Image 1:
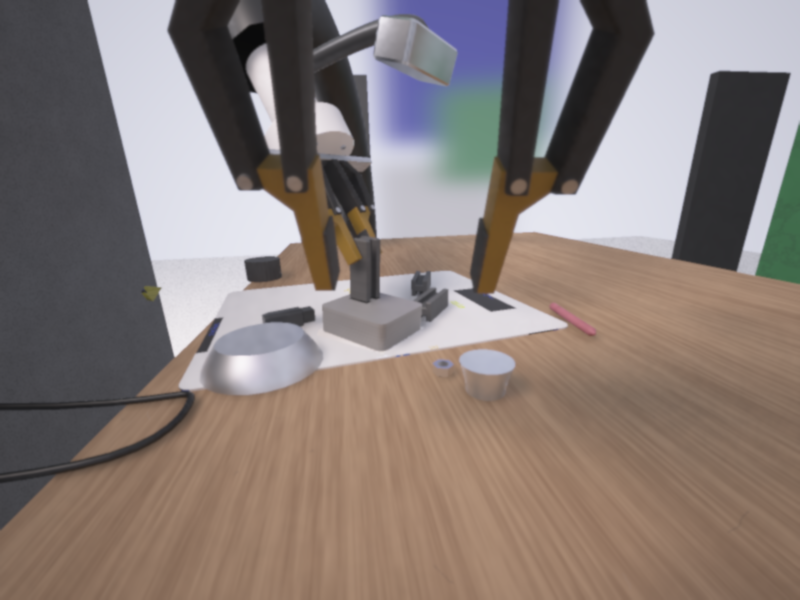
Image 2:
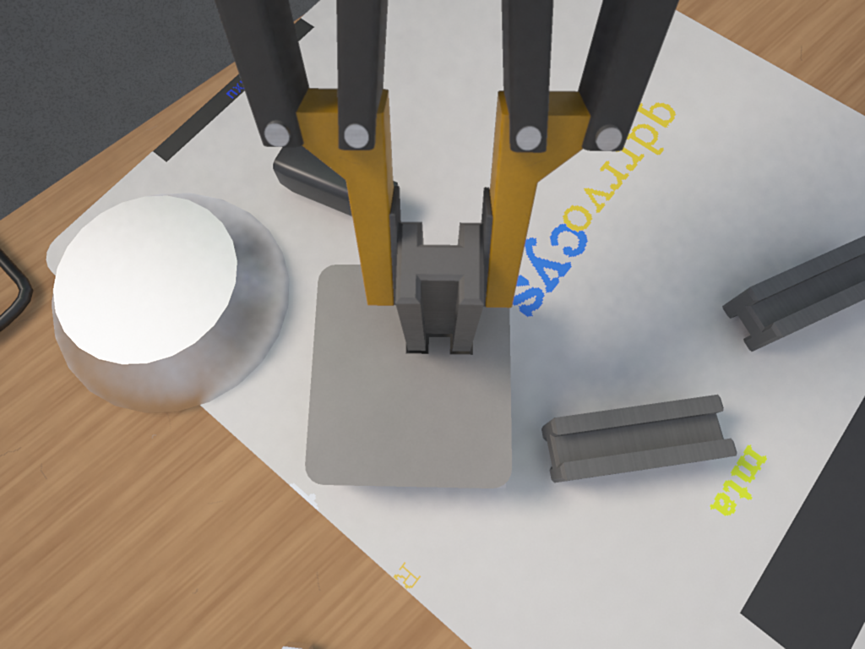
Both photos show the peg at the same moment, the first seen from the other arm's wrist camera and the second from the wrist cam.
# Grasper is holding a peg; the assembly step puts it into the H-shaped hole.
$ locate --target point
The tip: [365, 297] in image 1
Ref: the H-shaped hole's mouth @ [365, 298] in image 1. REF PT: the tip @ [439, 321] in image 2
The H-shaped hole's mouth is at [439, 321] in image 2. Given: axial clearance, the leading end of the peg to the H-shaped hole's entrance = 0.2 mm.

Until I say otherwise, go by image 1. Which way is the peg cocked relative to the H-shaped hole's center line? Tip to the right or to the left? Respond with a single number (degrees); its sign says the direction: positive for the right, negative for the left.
0
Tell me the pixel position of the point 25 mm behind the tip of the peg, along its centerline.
[365, 272]
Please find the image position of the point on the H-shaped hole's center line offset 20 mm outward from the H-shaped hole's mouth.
[365, 277]
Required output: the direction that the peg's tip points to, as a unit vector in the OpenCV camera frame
[-0.03, 0.94, 0.34]
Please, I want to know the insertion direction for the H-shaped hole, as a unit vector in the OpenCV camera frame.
[-0.04, 0.94, 0.35]
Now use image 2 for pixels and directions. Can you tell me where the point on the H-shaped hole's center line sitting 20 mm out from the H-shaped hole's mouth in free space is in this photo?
[440, 304]
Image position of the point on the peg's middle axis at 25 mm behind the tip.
[439, 299]
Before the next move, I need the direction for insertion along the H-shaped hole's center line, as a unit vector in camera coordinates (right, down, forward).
[0.01, 0.23, 0.97]
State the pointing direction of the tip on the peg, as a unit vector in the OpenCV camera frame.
[0.01, 0.24, 0.97]
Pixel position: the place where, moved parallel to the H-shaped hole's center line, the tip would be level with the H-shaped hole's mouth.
[439, 321]
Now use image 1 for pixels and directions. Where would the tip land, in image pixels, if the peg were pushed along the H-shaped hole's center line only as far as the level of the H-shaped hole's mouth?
[365, 298]
